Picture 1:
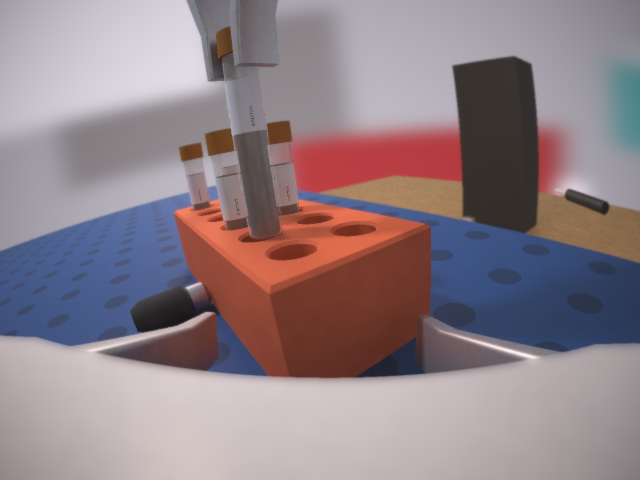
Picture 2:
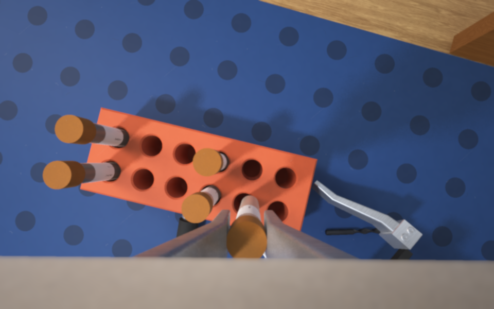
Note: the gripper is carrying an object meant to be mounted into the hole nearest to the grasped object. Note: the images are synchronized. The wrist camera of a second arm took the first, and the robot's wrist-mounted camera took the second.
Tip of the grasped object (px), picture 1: (267, 235)
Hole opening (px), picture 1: (260, 234)
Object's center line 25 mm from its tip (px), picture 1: (256, 177)
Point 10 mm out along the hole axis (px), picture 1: (256, 212)
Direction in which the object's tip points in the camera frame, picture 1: [0.13, 0.95, 0.30]
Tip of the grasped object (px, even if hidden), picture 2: (249, 204)
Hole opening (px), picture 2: (244, 203)
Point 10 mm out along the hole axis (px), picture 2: (243, 206)
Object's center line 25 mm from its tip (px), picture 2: (249, 210)
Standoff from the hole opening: 0.3 mm
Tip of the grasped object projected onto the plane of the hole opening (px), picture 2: (249, 203)
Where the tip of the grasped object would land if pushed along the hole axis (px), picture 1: (267, 235)
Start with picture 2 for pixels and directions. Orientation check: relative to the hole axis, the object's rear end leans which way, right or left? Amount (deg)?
1° left
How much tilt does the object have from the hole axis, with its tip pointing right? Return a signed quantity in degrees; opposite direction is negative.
1
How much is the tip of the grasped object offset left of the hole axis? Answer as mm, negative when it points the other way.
-4.8
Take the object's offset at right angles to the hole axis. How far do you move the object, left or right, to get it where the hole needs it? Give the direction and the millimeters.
4.8 mm left
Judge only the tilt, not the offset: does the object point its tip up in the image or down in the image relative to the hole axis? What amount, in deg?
1° down
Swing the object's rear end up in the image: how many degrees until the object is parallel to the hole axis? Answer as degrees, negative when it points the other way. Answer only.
-1
